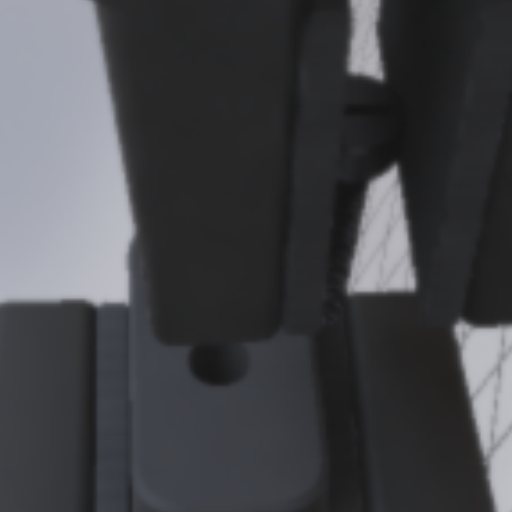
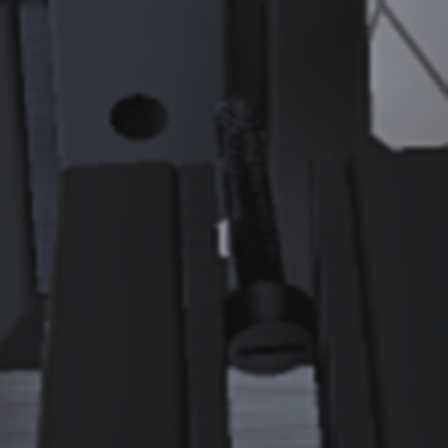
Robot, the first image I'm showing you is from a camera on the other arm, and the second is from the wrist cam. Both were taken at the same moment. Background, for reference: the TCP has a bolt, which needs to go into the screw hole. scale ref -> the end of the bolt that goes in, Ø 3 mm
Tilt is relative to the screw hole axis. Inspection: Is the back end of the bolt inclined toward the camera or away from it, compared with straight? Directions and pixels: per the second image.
The back end is inclined 9.0° away from the camera.
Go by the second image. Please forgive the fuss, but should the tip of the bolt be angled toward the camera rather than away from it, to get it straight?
No
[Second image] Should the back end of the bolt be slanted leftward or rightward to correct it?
It should be slanted leftward.
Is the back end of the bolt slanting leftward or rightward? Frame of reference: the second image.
It slants rightward.
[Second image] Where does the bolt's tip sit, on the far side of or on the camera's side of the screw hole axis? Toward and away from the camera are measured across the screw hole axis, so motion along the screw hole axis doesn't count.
Camera's side
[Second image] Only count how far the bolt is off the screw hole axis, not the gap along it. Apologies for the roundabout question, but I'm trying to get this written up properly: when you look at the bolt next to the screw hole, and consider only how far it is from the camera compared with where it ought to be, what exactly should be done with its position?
Move it farther from the camera
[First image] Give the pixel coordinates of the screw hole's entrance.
[219, 361]
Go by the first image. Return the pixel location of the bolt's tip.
[319, 305]
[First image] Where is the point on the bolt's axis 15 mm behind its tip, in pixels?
[347, 154]
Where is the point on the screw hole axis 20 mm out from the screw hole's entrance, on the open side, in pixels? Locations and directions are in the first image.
[215, 116]
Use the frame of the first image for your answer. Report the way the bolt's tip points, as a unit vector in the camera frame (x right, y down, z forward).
[-0.04, 0.67, 0.75]
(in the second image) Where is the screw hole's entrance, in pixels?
[138, 117]
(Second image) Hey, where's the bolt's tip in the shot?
[235, 109]
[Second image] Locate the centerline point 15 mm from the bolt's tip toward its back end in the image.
[263, 296]
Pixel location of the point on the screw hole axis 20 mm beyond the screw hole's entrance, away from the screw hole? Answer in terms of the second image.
[140, 333]
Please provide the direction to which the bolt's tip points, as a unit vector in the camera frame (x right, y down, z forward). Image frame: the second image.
[-0.08, -0.65, 0.76]
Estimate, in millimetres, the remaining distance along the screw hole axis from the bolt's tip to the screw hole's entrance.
2.2 mm
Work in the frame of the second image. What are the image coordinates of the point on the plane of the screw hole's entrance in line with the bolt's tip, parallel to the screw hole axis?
[234, 88]
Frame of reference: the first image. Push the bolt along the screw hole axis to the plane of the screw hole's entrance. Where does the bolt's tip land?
[319, 329]
